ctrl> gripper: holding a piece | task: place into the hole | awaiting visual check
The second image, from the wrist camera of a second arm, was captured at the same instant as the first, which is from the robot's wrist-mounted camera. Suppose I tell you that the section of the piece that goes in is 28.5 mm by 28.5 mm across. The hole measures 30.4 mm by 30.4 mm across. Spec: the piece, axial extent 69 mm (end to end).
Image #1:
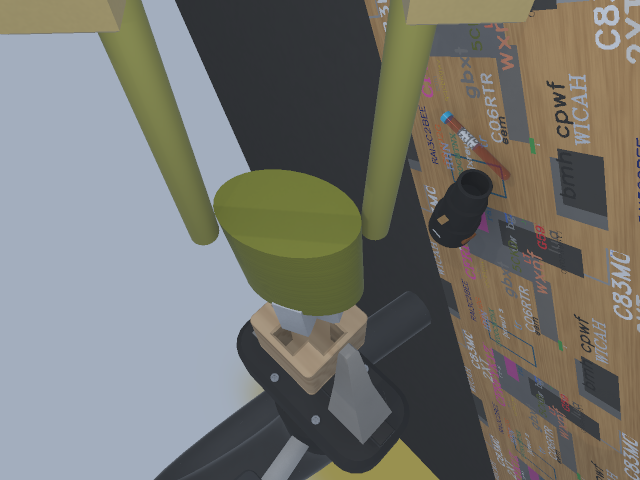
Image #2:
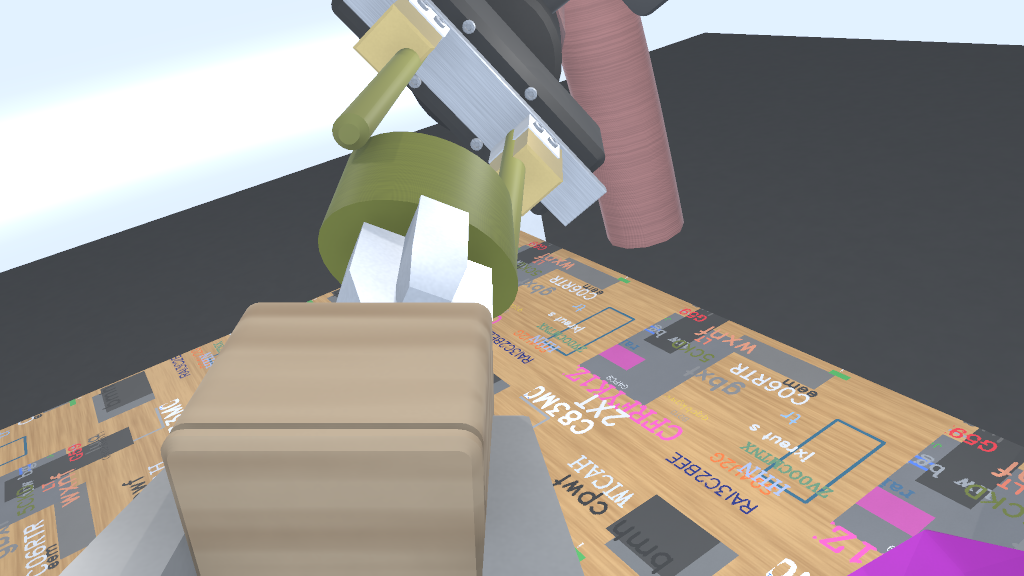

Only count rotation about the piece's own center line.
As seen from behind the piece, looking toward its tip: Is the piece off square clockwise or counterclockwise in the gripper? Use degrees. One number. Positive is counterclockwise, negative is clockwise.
-22.6
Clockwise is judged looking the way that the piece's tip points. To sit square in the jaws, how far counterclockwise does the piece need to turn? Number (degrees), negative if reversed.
22.6
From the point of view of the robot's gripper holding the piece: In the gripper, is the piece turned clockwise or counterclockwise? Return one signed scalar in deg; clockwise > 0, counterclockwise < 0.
22.6
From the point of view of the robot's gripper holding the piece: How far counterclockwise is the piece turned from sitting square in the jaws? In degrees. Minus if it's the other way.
-22.6
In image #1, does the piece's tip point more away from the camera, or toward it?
away
